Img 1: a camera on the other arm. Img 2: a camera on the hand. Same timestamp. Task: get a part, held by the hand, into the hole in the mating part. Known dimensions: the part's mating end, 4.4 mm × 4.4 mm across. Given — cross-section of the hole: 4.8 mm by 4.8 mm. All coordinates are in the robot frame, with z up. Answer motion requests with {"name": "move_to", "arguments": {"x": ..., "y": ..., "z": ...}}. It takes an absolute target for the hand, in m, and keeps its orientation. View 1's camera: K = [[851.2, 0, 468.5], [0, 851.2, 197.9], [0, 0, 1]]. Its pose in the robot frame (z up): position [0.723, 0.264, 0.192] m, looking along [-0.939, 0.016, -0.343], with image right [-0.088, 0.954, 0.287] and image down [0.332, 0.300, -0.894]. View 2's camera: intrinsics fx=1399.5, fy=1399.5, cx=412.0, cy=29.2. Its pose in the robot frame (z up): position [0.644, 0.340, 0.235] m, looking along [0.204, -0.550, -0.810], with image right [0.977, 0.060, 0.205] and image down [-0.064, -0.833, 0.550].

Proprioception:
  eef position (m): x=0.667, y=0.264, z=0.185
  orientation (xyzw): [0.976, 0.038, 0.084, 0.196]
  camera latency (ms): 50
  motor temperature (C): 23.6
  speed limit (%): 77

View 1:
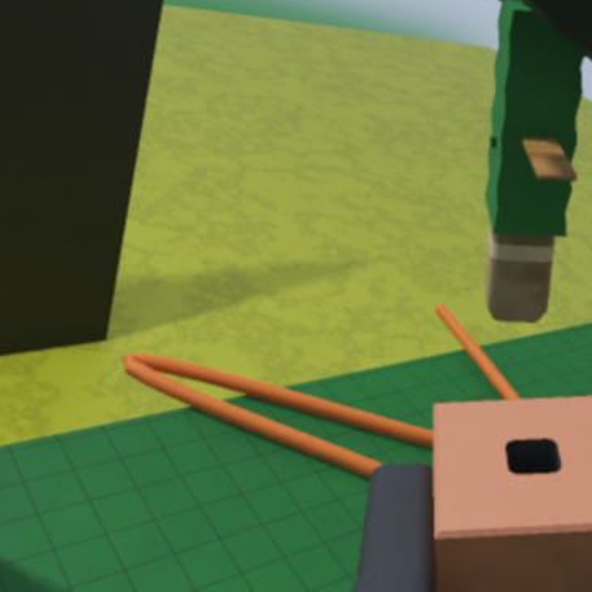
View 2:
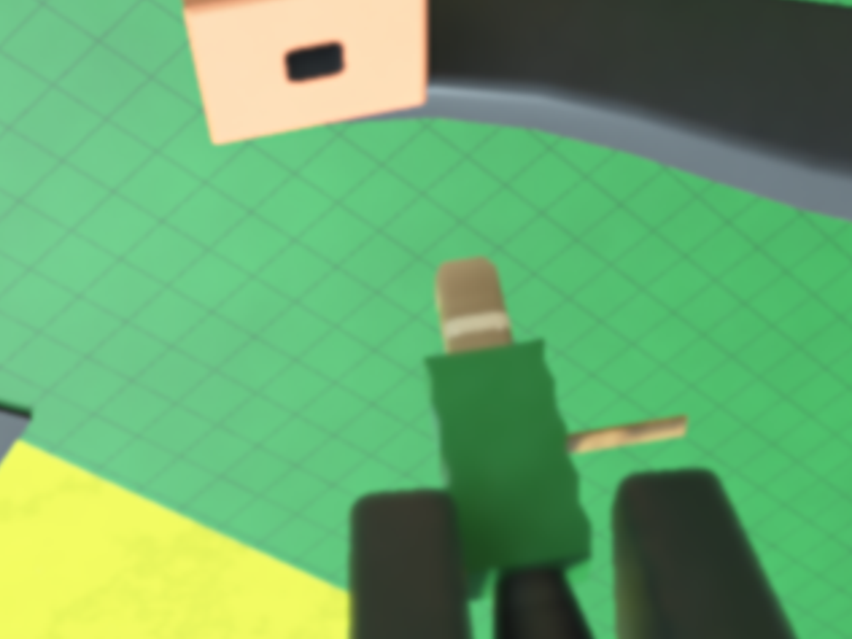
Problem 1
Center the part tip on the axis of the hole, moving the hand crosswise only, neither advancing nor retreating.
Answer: {"name": "move_to", "arguments": {"x": 0.660, "y": 0.265, "z": 0.186}}

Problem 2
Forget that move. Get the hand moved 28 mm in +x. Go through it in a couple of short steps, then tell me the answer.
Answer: Now at x=0.667, y=0.264, z=0.185
Move by x=0.028, y=0.000, z=0.000
x: 0.667 + 0.028 = 0.695
y: 0.264 + 0.000 = 0.264
z: 0.185 + 0.000 = 0.185
Answer: {"name": "move_to", "arguments": {"x": 0.695, "y": 0.264, "z": 0.185}}
